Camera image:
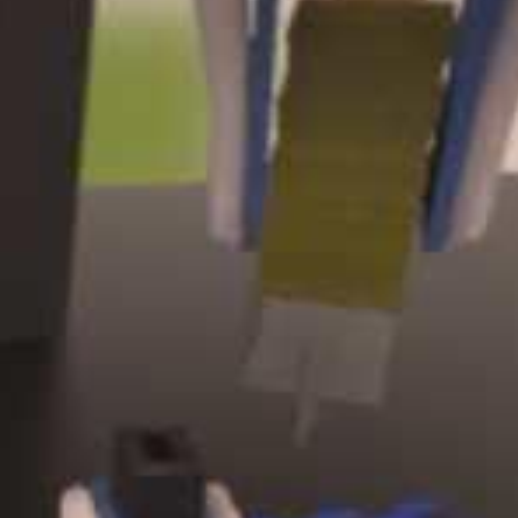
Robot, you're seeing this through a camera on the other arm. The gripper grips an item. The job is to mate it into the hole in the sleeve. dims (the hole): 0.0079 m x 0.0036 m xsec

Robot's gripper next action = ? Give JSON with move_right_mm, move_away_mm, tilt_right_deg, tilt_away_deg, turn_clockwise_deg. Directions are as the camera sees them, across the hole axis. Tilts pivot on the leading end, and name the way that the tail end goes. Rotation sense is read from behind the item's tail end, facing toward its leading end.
{"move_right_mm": -15.5, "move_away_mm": -4.5, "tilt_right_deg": -3, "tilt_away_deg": -2, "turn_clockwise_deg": -22}
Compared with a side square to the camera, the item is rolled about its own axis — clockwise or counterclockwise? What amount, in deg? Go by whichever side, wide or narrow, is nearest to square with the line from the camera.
Clockwise, 3°
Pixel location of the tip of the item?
(302, 439)
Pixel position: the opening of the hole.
(159, 446)
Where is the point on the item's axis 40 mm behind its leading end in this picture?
(369, 58)
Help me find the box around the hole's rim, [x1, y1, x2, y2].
[139, 433, 179, 461]
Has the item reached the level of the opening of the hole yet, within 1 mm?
Yes
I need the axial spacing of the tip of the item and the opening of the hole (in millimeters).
0.2 mm
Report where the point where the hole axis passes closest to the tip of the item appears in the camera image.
(159, 444)
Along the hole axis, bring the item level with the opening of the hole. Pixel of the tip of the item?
(302, 441)
